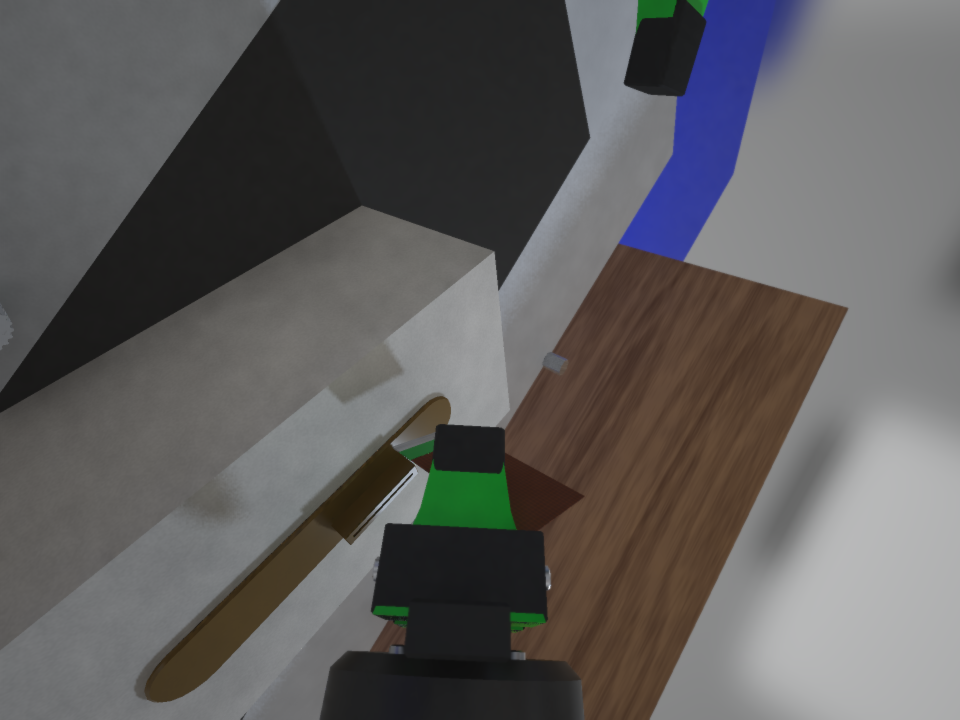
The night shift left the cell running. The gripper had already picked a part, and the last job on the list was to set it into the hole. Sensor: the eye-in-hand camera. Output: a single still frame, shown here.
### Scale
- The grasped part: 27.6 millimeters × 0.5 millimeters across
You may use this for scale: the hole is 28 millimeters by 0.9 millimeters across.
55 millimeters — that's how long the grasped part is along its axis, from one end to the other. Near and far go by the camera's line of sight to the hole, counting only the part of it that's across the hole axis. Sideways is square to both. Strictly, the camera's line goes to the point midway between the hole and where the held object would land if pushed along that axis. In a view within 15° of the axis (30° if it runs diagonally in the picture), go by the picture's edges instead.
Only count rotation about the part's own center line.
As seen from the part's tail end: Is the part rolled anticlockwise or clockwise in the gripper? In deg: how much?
30° clockwise
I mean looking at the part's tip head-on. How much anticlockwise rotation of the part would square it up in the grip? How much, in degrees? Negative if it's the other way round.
-30
